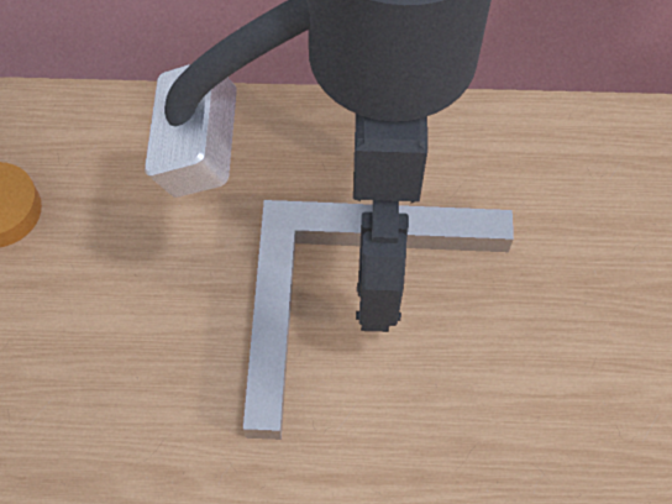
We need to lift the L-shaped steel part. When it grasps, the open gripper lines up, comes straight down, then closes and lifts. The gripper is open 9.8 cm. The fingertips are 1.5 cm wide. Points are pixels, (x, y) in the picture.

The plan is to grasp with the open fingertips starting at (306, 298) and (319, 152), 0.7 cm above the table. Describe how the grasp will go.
It's held firmly, and lifts cleanly.
